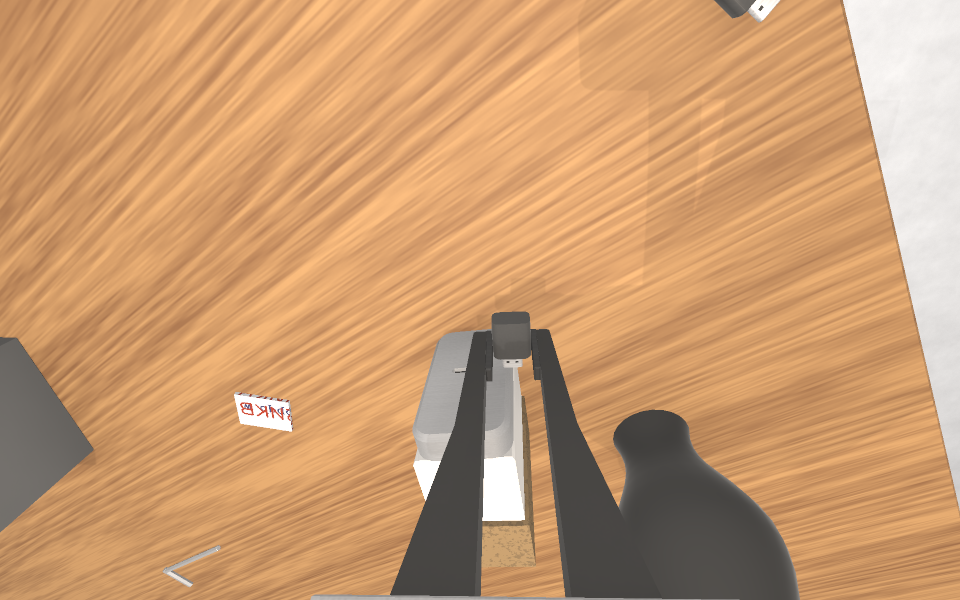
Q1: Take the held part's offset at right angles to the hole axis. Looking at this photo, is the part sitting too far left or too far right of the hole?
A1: It's sitting too far right.
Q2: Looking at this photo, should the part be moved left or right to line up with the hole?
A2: It should be moved left.
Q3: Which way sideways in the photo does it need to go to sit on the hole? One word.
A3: left
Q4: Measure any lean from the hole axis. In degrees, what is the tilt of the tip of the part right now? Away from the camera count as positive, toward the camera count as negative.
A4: +6°
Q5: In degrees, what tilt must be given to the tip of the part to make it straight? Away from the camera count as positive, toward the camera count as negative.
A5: -6°
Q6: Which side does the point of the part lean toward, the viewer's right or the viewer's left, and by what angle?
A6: The viewer's left, 4°
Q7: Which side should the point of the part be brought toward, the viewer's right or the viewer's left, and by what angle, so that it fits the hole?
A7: The viewer's right, 4°
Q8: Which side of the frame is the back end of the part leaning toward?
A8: Right
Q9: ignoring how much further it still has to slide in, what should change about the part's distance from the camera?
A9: make it farther
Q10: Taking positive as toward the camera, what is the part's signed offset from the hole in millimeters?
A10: +5.0 mm
